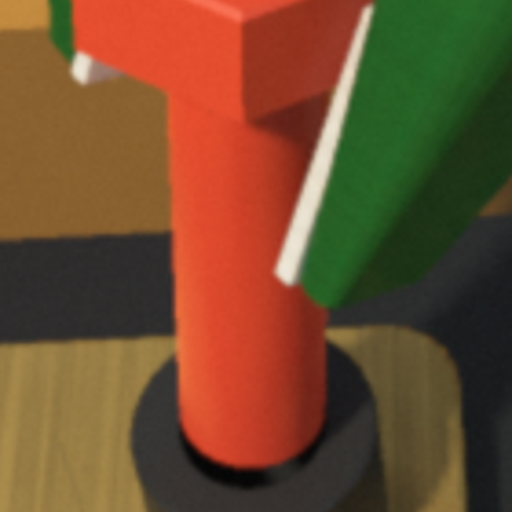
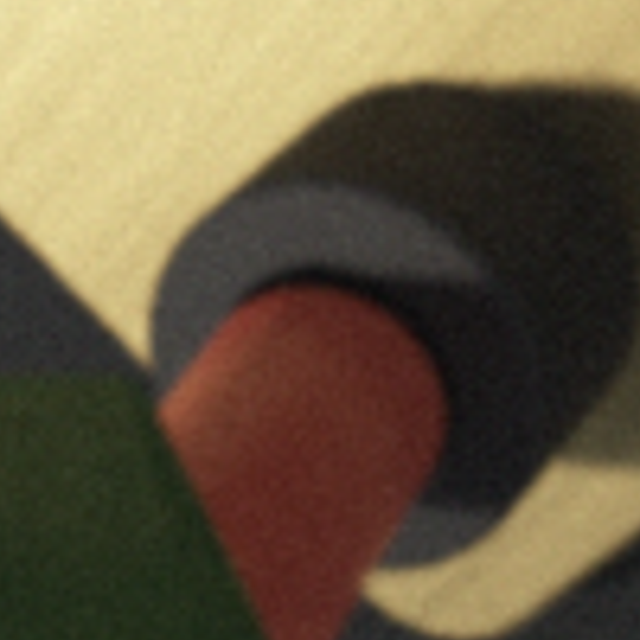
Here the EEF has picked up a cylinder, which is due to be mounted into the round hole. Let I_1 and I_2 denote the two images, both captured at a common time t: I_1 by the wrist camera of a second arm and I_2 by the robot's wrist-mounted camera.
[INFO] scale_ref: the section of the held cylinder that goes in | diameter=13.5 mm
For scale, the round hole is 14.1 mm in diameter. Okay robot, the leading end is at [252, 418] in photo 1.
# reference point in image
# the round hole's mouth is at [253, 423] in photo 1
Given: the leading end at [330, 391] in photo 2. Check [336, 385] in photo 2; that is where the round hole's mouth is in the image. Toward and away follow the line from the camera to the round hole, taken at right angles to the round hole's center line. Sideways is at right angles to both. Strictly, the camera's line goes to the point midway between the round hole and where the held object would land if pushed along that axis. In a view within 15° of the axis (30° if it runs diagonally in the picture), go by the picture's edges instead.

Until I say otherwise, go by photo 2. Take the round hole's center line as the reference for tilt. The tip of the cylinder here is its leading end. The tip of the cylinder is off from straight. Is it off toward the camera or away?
away

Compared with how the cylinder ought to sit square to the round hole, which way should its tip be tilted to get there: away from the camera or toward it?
Toward it

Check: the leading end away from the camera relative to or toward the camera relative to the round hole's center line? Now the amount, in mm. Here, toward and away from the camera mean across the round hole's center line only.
0.0 mm
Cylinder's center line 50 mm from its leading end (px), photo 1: [249, 35]
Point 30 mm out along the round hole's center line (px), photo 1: [217, 232]
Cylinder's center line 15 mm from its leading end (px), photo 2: [243, 525]
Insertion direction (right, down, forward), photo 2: [0.45, -0.51, 0.74]
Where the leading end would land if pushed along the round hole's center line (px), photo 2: [336, 385]
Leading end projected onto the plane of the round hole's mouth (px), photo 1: [253, 423]
